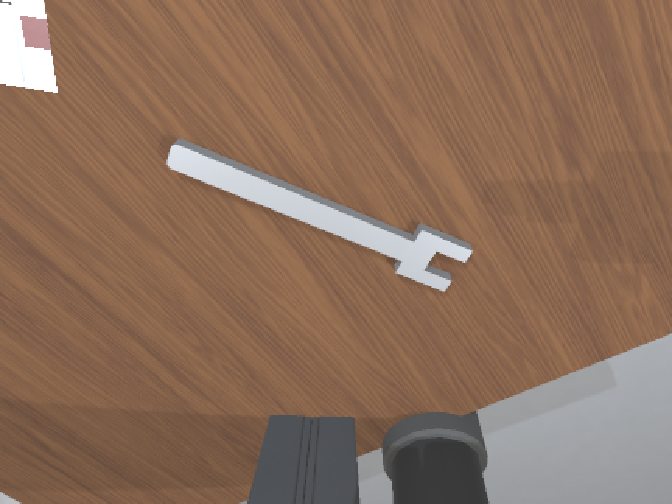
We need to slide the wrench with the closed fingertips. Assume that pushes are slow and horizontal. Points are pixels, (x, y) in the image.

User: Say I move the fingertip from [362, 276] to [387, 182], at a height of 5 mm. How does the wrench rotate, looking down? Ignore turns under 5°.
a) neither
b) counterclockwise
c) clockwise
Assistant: b
